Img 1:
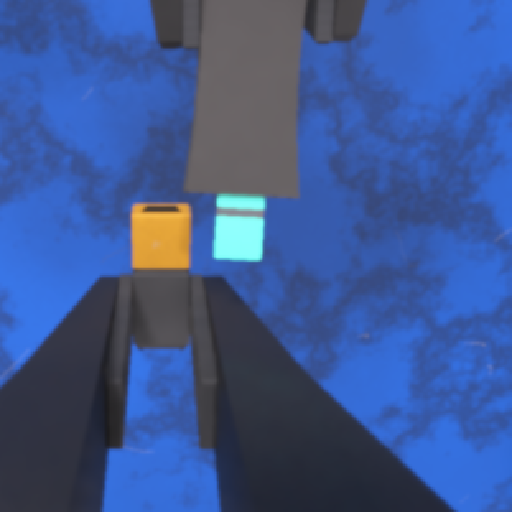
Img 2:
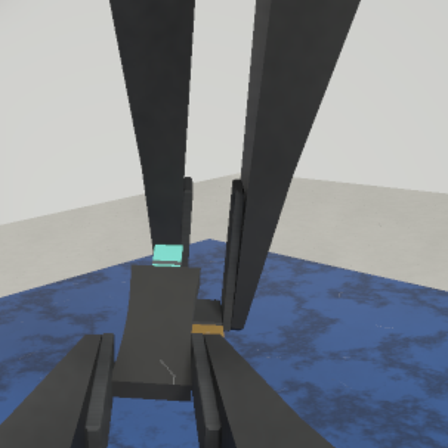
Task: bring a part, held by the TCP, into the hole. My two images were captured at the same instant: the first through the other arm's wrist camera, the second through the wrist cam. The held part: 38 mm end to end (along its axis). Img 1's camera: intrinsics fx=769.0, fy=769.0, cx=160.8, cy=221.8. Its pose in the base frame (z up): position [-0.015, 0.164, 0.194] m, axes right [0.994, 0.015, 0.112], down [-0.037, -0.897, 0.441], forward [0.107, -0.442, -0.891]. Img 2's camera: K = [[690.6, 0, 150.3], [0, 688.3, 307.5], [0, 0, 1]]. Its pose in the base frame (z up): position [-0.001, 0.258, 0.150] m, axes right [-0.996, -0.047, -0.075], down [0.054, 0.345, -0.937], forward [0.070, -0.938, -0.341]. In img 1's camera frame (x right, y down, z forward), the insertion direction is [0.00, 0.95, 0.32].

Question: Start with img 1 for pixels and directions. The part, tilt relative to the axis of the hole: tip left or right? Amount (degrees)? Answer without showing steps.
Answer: 2 deg left
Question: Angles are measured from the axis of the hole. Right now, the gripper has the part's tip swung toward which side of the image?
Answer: Left
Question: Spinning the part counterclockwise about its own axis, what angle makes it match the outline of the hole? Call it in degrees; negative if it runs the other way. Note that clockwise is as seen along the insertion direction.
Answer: -2
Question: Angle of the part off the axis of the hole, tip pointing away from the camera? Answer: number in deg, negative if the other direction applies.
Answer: -17
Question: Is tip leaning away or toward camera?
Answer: toward
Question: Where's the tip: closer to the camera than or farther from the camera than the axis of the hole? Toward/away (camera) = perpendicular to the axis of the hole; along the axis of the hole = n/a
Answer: Closer
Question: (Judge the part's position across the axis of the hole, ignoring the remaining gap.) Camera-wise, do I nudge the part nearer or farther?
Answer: farther
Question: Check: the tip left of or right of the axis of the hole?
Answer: Right
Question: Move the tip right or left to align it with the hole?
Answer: Left
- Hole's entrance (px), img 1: (161, 208)
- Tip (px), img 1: (236, 258)
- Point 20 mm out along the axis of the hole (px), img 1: (161, 82)
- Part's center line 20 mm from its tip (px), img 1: (245, 97)
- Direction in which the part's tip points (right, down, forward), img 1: [-0.06, 1.00, 0.03]
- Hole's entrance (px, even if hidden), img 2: (204, 354)
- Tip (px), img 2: (169, 249)
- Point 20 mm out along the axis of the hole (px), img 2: (207, 405)
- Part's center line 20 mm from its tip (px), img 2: (160, 316)
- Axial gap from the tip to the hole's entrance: 0.2 cm
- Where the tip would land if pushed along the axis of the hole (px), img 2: (169, 245)
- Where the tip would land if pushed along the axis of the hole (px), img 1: (235, 273)
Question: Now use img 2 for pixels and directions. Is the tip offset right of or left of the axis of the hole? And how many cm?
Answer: 0.7 cm left
